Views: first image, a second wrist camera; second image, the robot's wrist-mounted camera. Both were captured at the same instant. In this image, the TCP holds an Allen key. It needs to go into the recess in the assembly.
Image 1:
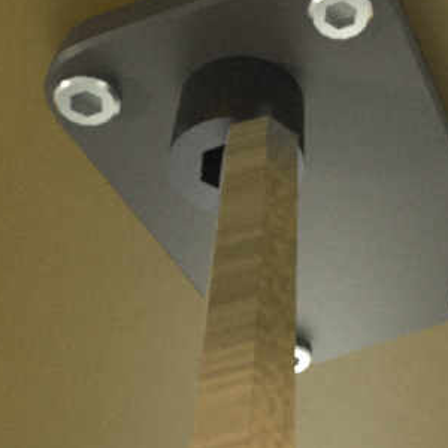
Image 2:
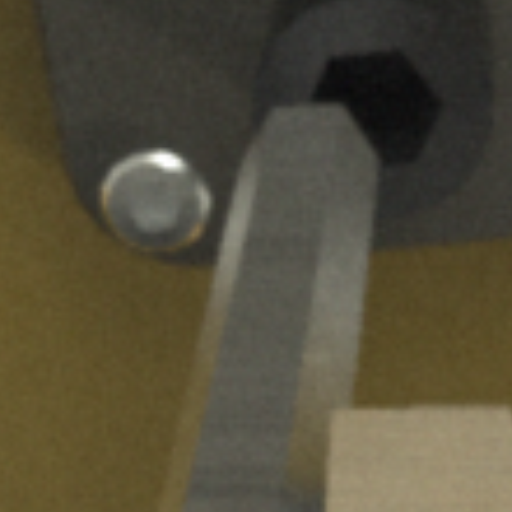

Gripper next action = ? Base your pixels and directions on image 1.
Twist the Allen key 5.4° anticlockwise, as seen from its rear end. Shift the Allen key 2.1 mm to the left and 3.8 mm away from the viewer. Then slide it straight in.
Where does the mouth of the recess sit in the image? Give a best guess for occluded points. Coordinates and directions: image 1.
(236, 168)
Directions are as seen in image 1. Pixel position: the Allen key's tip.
(260, 141)
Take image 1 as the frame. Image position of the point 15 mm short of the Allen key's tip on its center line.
(252, 268)
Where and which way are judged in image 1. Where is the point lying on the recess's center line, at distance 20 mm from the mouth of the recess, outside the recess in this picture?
(218, 350)
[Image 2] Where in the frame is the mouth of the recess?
(372, 110)
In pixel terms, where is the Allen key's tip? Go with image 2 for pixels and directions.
(311, 157)
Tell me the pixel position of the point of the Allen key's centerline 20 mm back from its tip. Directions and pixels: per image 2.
(281, 326)
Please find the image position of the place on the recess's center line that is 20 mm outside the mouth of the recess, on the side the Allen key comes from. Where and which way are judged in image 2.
(351, 272)
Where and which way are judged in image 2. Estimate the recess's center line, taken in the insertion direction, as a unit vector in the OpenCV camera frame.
[0.05, -0.39, 0.92]
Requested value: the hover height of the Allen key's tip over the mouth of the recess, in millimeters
0.2
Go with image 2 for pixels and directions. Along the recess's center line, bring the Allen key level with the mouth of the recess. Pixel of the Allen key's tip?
(311, 156)
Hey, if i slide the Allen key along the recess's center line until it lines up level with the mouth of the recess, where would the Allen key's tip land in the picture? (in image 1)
(261, 140)
